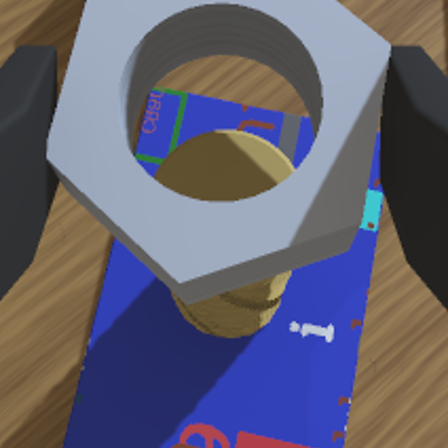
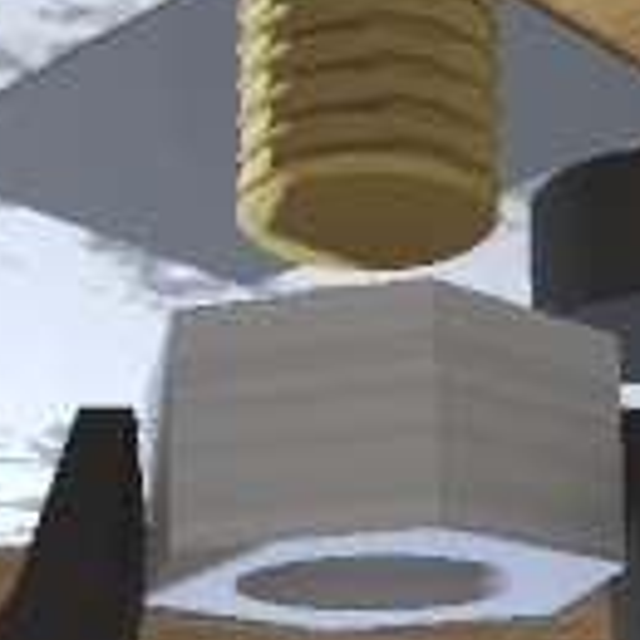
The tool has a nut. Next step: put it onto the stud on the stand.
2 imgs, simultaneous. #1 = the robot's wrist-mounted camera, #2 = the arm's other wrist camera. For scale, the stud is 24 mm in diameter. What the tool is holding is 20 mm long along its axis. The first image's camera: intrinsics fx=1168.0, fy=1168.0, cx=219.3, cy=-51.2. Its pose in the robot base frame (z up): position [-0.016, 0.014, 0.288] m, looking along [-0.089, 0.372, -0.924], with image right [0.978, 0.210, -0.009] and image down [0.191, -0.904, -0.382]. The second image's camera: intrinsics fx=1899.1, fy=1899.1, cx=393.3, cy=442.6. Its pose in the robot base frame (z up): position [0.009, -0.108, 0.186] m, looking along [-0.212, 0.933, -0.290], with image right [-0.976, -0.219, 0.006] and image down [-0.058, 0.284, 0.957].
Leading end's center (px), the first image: (223, 141)
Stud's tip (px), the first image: (226, 207)
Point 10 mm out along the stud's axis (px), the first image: (225, 194)
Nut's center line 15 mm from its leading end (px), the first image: (221, 111)
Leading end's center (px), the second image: (373, 361)
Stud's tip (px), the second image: (368, 224)
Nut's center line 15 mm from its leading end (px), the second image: (375, 524)
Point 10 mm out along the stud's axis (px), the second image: (369, 332)
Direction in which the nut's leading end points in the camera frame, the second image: [-0.02, -0.96, 0.27]
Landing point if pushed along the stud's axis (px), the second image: (373, 256)
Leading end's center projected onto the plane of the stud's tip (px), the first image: (223, 157)
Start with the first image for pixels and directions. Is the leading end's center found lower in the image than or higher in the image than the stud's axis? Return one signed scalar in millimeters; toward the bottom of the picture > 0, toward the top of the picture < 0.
-7.2
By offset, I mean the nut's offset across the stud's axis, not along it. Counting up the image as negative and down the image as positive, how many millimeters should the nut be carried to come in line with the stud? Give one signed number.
+7.2 mm
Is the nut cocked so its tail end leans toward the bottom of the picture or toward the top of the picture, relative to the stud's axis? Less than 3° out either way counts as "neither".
neither
